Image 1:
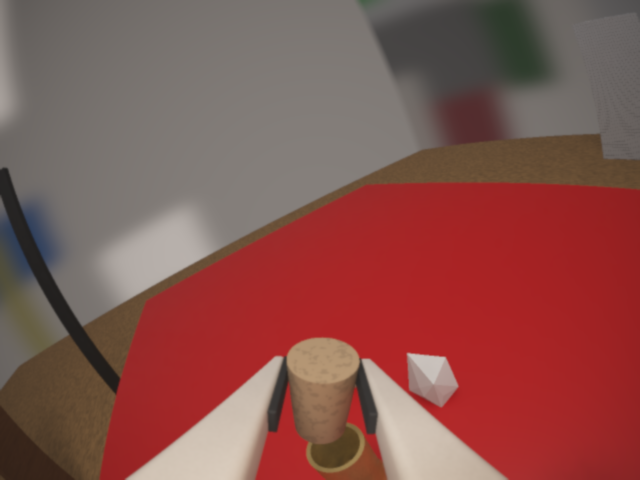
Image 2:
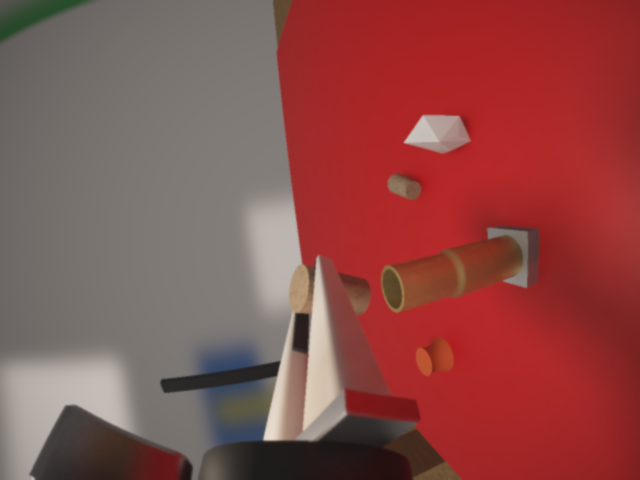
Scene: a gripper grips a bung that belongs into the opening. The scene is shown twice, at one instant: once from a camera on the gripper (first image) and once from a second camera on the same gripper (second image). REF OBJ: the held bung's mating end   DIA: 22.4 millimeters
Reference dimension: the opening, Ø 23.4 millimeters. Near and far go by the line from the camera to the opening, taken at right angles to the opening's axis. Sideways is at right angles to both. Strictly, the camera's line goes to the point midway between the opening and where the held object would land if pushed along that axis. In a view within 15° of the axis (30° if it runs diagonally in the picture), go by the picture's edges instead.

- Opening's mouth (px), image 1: (334, 446)
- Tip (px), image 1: (320, 424)
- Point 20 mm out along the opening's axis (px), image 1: (317, 424)
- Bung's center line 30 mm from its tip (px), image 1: (322, 371)
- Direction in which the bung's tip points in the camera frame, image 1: [-0.03, 0.95, 0.30]
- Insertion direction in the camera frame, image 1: [0.37, 0.88, 0.30]
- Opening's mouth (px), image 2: (391, 289)
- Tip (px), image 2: (359, 296)
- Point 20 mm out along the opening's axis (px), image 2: (359, 296)
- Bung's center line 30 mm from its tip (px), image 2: (309, 290)
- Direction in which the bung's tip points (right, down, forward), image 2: [0.89, 0.20, 0.42]
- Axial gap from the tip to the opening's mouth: 20.6 mm
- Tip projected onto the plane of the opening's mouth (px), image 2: (393, 288)
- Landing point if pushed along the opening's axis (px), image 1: (337, 447)
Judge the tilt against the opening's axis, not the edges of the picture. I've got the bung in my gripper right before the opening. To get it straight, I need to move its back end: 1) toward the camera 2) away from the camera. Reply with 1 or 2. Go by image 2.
2
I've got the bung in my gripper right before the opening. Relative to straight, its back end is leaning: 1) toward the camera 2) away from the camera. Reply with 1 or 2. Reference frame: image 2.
1
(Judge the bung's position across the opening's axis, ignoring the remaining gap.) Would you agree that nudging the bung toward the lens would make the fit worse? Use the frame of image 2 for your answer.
Yes
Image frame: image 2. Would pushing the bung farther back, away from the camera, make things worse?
No
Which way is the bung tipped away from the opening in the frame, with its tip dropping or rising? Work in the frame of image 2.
dropping
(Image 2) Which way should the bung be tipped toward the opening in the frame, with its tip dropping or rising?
rising
